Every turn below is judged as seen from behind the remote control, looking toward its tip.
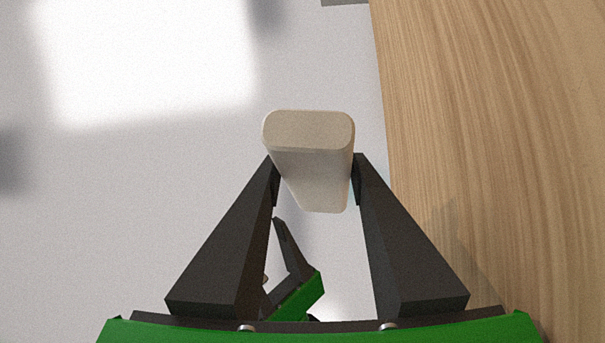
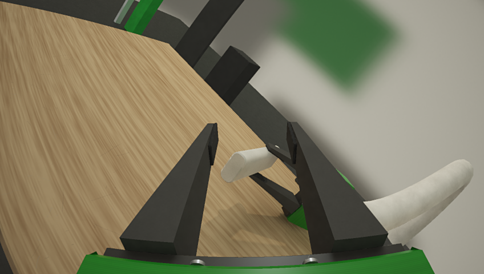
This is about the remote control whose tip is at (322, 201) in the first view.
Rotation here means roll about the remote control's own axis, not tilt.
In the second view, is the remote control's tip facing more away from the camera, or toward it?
Toward

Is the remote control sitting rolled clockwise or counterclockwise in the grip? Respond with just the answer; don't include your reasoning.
Clockwise
